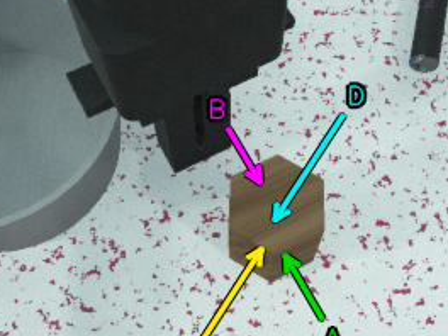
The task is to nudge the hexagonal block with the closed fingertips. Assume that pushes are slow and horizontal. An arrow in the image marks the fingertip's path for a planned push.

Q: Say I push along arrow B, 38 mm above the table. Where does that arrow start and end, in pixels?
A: From [228, 129] to [259, 181]

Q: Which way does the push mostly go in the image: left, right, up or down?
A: down

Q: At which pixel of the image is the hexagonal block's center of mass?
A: [273, 220]

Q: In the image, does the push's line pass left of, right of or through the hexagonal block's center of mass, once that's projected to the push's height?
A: Through it

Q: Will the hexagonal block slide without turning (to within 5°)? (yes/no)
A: yes
